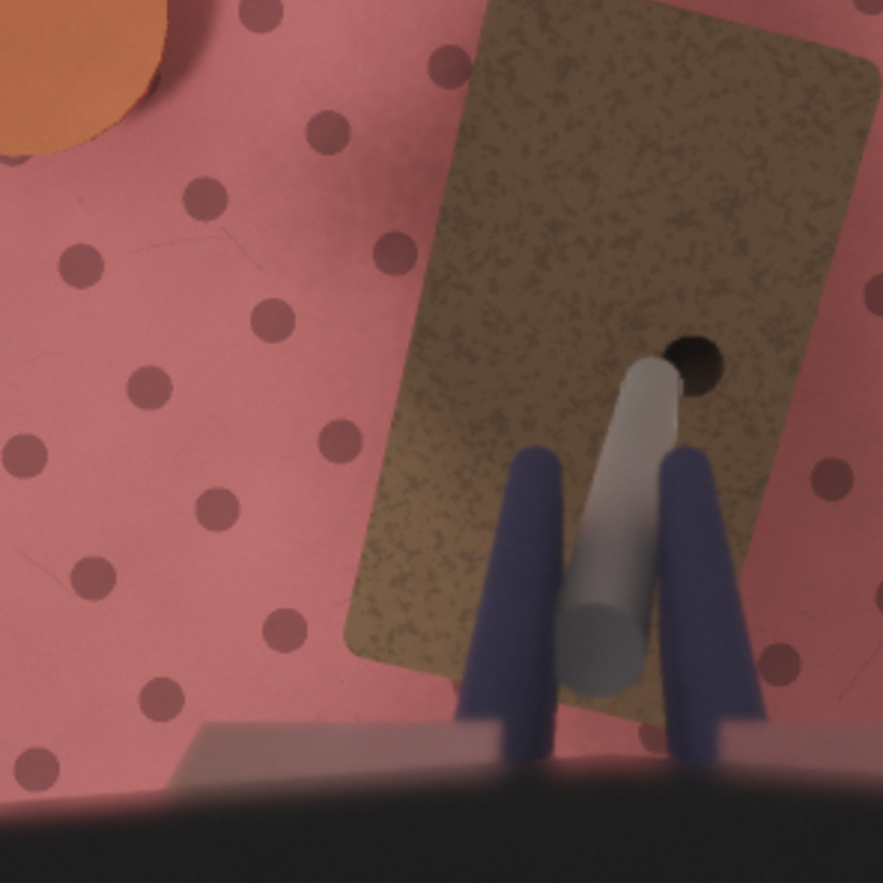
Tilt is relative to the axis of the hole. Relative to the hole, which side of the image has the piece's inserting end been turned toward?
Right
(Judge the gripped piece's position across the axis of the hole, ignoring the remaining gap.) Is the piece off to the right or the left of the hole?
It's off to the left.
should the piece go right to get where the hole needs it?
yes
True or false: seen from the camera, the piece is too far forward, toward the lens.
True
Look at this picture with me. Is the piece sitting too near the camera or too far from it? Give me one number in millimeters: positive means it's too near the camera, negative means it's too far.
+1.2 mm
